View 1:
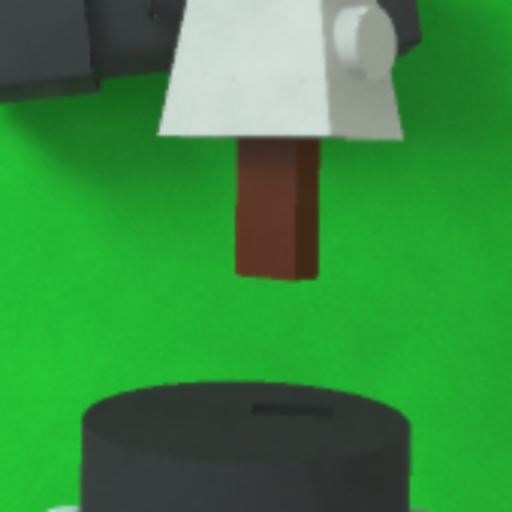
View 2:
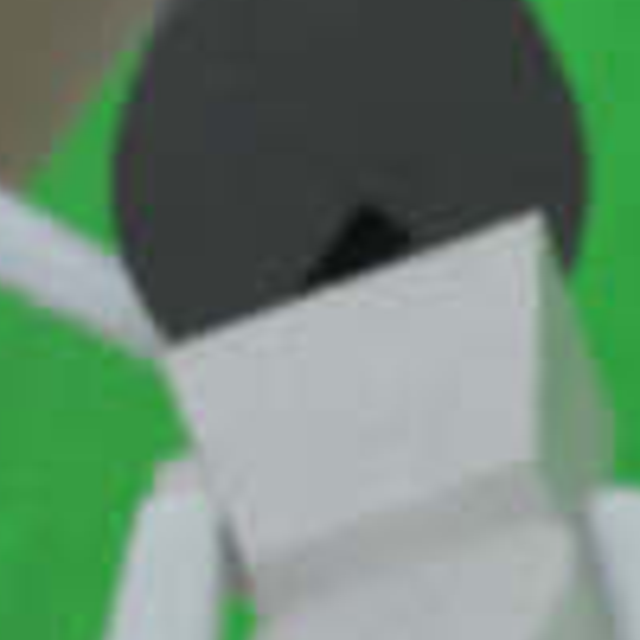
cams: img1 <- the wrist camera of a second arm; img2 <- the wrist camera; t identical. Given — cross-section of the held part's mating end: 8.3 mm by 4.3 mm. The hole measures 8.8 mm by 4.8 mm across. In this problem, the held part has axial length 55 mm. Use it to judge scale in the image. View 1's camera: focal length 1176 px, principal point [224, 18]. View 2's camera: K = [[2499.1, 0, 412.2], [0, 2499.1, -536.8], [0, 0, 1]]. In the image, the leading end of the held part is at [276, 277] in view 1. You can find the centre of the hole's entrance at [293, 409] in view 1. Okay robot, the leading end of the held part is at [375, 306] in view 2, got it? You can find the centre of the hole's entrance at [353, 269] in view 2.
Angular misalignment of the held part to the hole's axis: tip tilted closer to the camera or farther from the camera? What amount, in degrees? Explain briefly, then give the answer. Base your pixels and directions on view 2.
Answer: If it were straight, the held part would be seen about 17° from end-on
It's seen about 19° from end-on
Its back end leans 19 - 17 = 2° farther from the camera, so its tip points closer to the camera
Answer: 2° closer
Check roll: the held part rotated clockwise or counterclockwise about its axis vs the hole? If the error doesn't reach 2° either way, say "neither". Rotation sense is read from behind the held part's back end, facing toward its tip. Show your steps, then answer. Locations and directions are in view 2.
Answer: Across its tip, its midline runs from [318, 327] to [433, 285]
Matched to the hole, that would run from [340, 356] to [411, 256]
So it's rolled about 35° clockwise
Answer: Clockwise
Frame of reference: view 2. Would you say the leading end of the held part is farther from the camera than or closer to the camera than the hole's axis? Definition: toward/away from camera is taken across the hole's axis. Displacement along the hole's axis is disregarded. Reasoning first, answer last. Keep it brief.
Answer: View 2: tip at [375, 306], hole at [353, 269]
View 1: tip at [276, 277], hole at [293, 409]
Let g be the gap along the axis, d the offset away from view 2's camera, and s the offset to the right in view 2
s ≈ 1.3 mm
In view 2 it looks 2.4 mm out along the axis: 0.28 g + 0.96 d - 0.01 s = 2.4
In view 1 it looks 13.6 mm out along the axis: 0.97 g + 0.14 d + 0.18 s = 13.6
Solving: g = 14.0 mm, d = -1.6 mm
Answer: Closer
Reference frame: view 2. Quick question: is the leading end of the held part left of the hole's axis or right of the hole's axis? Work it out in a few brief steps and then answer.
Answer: Tip at [375, 306], hole at [353, 269]
Gap along the axis ≈ 13.9 mm
Pushed straight in, it lands at [371, 245]
Its miss has a component of 19.1 px right
Scale that way ≈ 14.23 px/mm
Offset = 19.1 / 14.23 = 1.3 mm
Answer: Right
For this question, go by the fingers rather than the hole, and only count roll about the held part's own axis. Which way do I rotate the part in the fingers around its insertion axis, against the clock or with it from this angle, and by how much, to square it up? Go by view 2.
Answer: With the clock, 20°
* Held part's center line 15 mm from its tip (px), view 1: [278, 138]
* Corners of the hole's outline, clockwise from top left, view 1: [254, 402], [335, 406], [334, 417], [250, 413]
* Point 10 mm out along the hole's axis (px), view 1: [294, 315]
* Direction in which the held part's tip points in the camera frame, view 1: [-0.02, 0.99, -0.12]
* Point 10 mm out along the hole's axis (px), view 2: [355, 313]
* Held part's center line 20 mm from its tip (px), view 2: [393, 422]
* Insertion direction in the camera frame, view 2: [-0.04, 0.03, 1.00]
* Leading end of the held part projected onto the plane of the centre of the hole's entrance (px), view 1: [274, 408]
